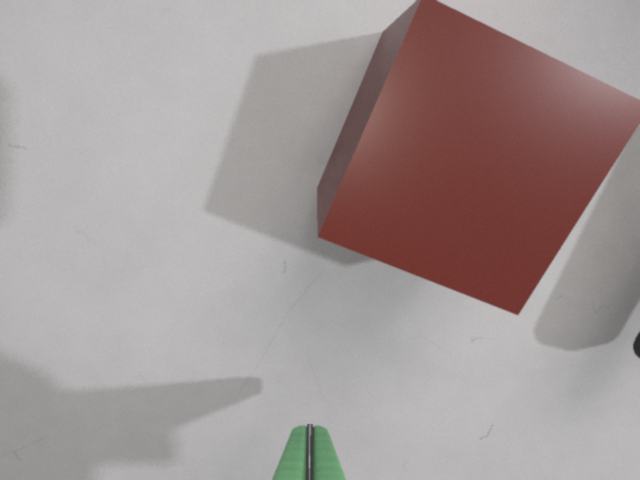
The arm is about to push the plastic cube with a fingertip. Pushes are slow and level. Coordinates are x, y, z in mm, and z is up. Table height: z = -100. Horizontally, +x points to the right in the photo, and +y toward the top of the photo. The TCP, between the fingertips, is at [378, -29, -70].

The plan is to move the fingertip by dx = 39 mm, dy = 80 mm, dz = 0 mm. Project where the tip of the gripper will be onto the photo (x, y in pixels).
[470, 165]

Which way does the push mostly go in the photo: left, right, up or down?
up

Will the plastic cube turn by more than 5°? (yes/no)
yes
